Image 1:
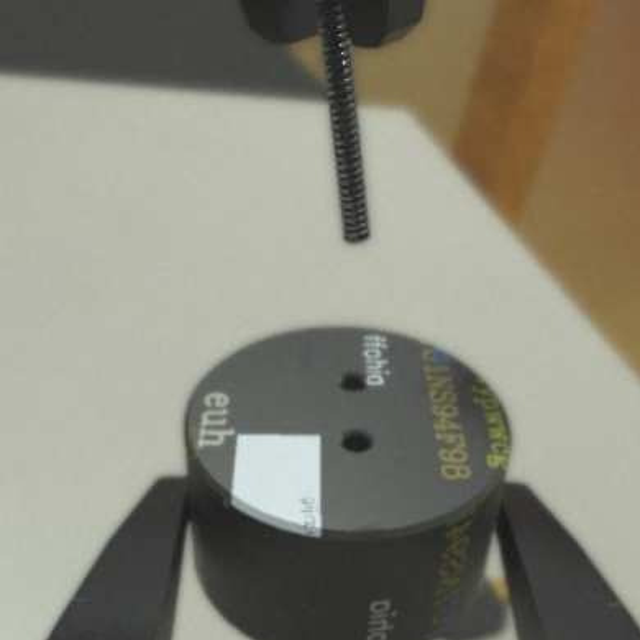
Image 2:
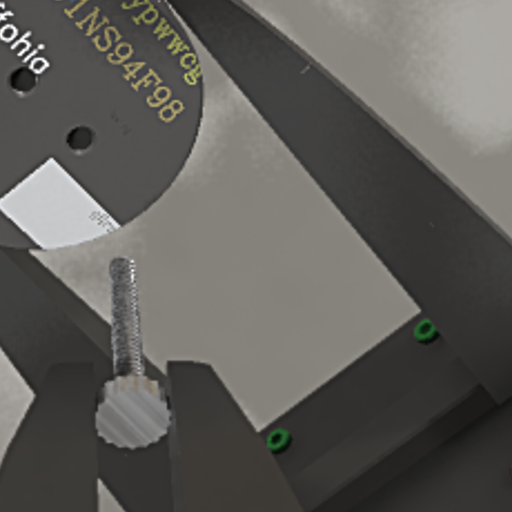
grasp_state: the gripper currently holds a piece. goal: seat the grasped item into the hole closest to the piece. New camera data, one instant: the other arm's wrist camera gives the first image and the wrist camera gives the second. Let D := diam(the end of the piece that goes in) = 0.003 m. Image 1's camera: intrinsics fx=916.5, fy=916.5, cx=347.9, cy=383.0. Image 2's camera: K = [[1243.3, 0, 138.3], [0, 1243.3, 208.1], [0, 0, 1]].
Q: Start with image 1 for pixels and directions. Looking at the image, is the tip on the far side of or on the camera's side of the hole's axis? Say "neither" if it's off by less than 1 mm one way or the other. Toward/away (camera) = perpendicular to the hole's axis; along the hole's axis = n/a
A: neither
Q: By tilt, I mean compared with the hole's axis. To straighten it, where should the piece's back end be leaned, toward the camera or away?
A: It should be leaned toward the camera.
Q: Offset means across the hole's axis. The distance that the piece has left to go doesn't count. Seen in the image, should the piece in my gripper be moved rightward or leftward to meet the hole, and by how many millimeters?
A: Rightward, 1 mm
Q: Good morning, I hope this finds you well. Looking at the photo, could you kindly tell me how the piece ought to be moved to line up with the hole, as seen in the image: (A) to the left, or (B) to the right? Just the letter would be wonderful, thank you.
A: B
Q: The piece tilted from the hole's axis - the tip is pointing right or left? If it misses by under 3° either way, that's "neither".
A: Right
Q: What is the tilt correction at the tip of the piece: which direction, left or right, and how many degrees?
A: Left, 9°
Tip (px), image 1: x=357, y=239
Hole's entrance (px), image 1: x=356, y=440
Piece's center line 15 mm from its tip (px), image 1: x=340, y=82
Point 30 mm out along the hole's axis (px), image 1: x=374, y=204
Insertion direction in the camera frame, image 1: [-0.05, 0.79, 0.61]
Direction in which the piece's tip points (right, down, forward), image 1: [0.11, 0.85, 0.52]
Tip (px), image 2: x=122, y=265
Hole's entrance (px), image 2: x=80, y=140
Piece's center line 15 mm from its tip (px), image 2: x=128, y=353
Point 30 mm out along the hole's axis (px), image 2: x=137, y=273
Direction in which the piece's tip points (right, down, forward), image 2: [-0.05, -0.53, 0.84]
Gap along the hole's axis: 26 mm
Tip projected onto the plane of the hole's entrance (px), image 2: x=74, y=149
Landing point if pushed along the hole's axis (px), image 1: x=343, y=443
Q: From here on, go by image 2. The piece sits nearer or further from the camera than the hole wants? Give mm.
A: Further, 1 mm.
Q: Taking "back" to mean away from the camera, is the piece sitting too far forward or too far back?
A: too far back
